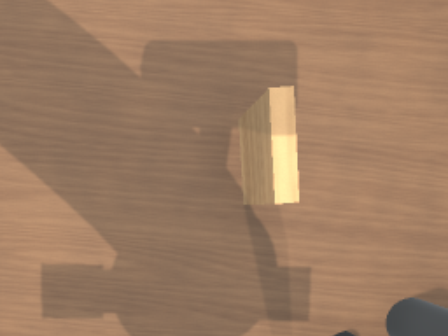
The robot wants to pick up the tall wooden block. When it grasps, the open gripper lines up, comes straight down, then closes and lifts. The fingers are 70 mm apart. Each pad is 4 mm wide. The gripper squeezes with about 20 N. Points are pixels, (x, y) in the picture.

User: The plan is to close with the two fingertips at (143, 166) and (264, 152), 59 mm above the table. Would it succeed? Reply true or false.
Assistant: false
